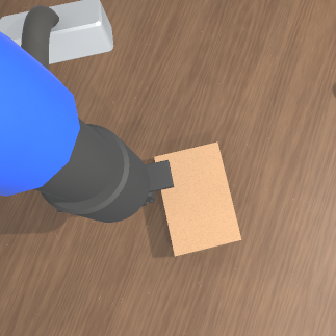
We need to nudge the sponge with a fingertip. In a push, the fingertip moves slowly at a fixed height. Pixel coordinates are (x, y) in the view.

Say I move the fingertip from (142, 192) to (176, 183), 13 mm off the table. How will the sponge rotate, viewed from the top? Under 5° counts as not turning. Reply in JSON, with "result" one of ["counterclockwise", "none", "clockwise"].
{"result": "clockwise"}
